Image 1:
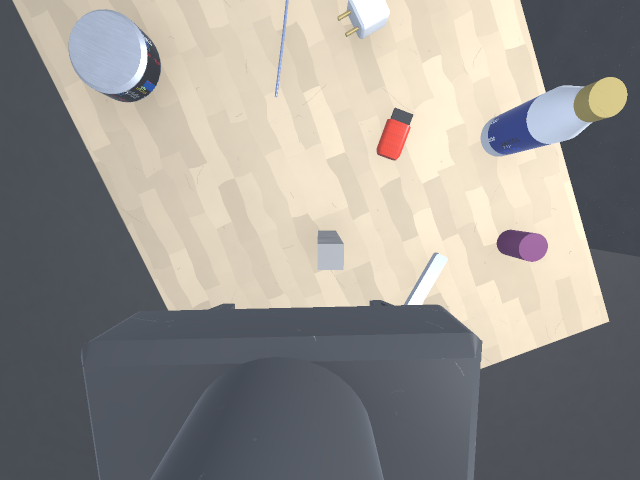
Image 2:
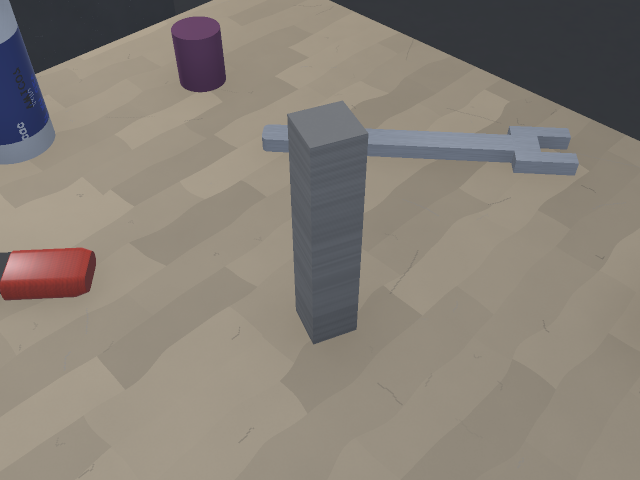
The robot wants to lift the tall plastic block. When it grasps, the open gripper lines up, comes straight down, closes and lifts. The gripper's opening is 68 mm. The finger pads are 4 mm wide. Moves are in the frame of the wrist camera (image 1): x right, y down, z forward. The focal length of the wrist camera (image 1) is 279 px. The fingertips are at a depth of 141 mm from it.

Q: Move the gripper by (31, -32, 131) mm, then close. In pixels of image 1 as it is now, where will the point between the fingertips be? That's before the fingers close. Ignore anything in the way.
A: (342, 241)

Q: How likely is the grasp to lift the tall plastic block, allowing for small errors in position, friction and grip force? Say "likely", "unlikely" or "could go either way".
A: likely

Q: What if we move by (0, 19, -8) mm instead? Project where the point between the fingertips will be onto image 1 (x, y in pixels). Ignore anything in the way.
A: (301, 348)

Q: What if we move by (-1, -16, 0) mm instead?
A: (300, 274)

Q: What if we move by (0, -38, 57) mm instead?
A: (307, 233)

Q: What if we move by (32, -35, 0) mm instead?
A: (365, 236)

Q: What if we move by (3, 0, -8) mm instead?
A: (308, 309)

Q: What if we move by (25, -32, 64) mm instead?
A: (341, 242)

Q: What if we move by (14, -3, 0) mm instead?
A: (329, 299)
